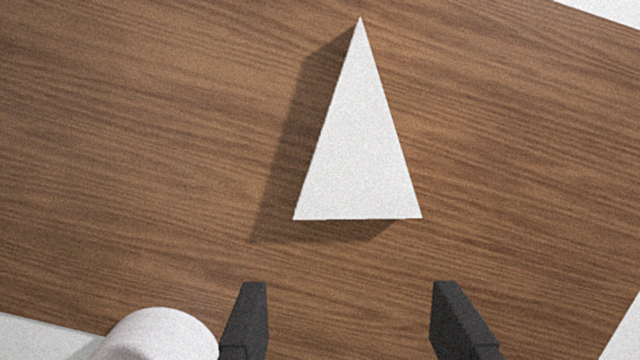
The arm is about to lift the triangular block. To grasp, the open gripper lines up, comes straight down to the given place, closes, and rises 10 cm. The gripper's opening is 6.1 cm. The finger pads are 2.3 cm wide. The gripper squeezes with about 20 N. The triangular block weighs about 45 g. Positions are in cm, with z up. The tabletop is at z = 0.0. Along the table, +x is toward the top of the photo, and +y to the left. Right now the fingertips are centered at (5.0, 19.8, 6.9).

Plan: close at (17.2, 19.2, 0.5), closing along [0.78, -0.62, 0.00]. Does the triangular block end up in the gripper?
No
